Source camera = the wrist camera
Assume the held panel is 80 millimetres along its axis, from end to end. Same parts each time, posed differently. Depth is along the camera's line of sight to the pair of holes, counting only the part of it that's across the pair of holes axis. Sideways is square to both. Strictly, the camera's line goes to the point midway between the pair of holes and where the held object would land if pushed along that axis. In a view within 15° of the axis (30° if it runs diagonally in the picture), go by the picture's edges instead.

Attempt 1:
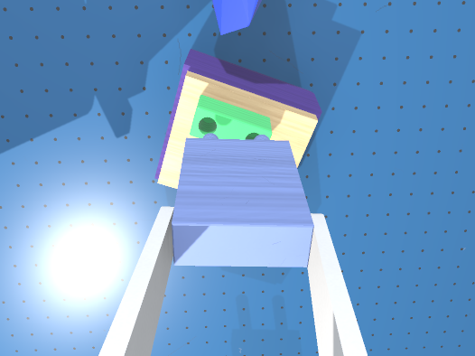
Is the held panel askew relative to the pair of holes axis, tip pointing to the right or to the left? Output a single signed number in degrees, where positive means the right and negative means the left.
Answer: -2
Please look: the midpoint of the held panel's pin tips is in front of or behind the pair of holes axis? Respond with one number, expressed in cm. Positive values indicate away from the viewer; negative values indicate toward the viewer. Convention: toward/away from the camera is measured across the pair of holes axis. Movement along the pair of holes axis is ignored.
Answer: -0.09
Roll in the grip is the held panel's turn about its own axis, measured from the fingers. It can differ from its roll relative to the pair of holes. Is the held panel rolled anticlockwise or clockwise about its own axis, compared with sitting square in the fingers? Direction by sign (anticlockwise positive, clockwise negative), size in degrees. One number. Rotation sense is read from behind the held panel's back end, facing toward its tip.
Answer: 0
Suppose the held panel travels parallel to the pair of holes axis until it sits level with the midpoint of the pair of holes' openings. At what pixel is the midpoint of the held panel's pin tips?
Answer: [236, 132]
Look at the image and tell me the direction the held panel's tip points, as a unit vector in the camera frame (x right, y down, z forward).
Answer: [-0.03, -0.57, 0.82]
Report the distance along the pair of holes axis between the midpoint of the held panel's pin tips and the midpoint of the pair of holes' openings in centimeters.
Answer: 1.10 cm

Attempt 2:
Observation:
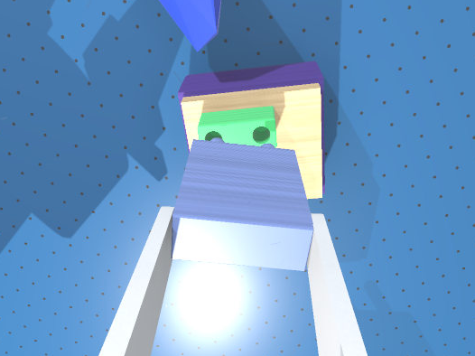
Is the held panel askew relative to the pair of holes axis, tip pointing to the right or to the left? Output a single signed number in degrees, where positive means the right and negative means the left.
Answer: -1
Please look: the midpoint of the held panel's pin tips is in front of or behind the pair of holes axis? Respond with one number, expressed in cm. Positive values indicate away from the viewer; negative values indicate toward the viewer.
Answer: 0.02
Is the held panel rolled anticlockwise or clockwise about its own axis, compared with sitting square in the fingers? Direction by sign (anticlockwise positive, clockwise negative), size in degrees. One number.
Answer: -4
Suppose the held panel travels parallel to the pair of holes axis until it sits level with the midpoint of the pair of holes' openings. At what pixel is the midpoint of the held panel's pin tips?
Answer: [242, 138]
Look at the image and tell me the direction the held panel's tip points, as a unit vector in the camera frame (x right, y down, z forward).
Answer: [0.01, -0.53, 0.85]
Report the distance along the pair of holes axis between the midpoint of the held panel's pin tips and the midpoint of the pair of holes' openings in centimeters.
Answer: 1.16 cm

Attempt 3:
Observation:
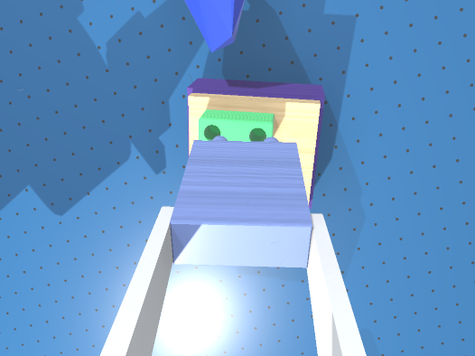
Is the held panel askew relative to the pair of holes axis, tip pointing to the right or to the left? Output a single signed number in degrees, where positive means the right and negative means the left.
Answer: -6
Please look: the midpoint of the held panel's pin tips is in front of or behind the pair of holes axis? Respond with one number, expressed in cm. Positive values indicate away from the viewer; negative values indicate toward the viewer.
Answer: -0.49
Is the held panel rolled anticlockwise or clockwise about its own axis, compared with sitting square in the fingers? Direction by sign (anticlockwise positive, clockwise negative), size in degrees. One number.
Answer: 2
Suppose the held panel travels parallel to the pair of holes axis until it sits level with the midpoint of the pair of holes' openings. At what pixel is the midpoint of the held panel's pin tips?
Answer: [250, 130]
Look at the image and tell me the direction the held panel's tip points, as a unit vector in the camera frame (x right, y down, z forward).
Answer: [0.03, -0.56, 0.83]
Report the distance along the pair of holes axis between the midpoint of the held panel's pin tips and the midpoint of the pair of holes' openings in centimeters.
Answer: 2.31 cm

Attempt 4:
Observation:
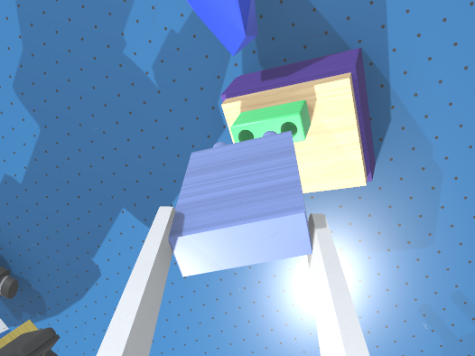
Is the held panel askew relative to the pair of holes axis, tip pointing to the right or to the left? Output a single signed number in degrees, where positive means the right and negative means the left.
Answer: -10
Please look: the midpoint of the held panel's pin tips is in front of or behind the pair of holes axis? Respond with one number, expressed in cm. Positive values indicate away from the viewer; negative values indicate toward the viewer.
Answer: -0.45
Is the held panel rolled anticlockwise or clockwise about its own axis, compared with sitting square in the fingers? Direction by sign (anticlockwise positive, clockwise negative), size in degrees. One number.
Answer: 16
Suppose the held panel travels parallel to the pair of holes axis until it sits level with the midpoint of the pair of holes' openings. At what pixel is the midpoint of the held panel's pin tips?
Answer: [260, 119]
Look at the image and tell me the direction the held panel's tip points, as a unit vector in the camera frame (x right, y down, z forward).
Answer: [0.03, -0.56, 0.83]
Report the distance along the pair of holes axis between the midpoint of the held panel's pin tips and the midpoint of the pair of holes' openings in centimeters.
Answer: 2.80 cm

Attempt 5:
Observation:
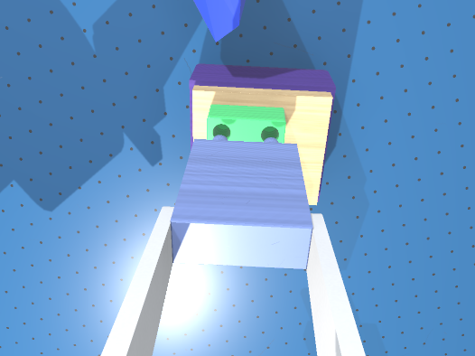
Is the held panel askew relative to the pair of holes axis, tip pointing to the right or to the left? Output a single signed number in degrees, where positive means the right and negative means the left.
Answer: 0
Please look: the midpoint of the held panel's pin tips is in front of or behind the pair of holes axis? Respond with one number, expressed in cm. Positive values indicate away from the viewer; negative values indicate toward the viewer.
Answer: 0.02
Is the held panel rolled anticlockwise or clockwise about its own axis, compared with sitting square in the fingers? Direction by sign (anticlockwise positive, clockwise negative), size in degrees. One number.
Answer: 0
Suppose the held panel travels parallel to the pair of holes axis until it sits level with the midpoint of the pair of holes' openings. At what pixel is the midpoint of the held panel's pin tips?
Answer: [246, 134]
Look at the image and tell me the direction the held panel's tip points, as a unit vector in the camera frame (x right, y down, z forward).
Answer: [0.03, -0.56, 0.83]
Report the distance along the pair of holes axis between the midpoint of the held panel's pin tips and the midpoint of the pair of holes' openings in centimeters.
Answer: 1.16 cm
